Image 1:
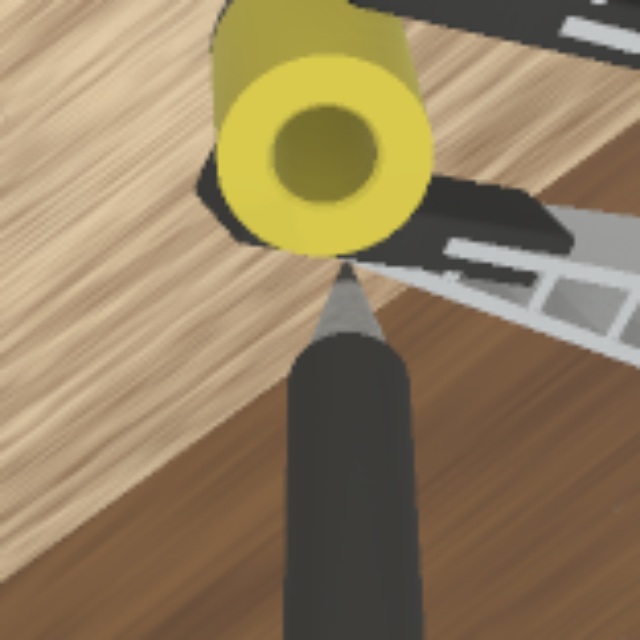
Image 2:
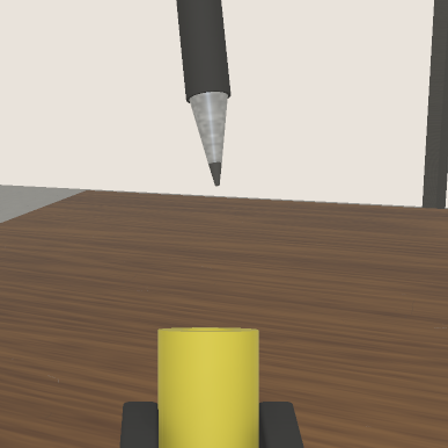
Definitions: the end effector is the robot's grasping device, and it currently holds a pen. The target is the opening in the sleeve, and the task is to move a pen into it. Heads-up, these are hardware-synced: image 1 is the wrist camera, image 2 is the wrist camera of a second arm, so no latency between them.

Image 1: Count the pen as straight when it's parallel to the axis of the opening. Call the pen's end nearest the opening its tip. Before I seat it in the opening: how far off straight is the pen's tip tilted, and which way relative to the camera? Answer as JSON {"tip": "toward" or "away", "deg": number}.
{"tip": "toward", "deg": 4}
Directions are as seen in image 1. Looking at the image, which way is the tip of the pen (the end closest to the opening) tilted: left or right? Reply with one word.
right
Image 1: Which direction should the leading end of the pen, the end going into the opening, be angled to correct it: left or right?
left
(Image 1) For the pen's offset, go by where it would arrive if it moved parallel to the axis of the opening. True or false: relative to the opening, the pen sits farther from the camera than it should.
False
